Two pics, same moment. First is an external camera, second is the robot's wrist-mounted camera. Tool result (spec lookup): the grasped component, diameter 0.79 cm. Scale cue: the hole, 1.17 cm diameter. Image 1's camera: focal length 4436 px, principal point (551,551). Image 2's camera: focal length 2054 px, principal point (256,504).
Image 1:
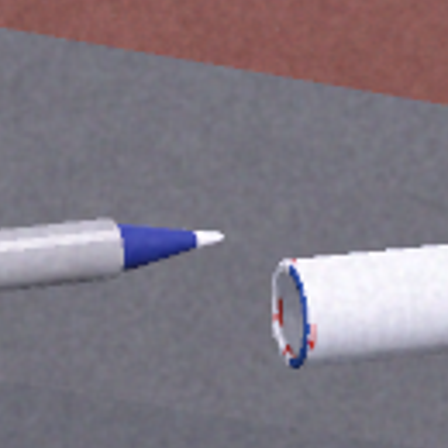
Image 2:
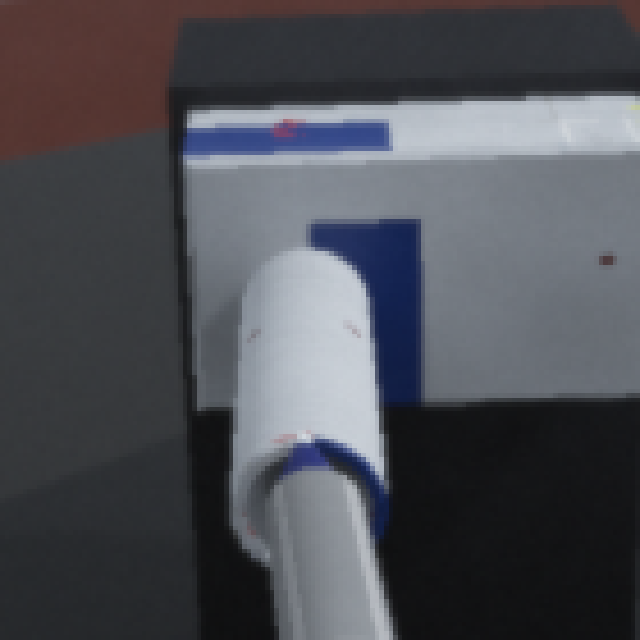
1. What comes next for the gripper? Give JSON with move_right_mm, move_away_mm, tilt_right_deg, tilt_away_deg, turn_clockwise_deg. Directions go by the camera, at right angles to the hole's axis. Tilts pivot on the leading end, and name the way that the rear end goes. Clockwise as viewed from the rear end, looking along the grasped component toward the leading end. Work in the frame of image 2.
{"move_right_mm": 0.6, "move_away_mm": 11.4, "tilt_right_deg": -4, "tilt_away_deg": 0, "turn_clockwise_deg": 0}

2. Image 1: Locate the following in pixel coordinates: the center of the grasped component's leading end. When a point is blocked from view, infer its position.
(221,236)

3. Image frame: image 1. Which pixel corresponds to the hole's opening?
(287,315)

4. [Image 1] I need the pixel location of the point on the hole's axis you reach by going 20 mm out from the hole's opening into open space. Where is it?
(143,329)

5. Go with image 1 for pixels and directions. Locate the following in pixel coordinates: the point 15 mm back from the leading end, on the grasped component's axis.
(114,248)

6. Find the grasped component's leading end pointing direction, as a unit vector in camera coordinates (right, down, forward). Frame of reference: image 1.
[0.89, -0.13, 0.43]

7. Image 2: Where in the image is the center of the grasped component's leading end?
(300,436)

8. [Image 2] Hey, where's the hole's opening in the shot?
(308,510)

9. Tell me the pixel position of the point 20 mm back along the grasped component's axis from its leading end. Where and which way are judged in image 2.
(318,539)

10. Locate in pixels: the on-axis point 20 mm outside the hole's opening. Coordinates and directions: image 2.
(310,616)

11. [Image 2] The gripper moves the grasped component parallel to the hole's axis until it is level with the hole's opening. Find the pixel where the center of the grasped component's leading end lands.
(300,395)

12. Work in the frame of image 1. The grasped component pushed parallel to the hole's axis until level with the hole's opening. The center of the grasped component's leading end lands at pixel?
(286,230)
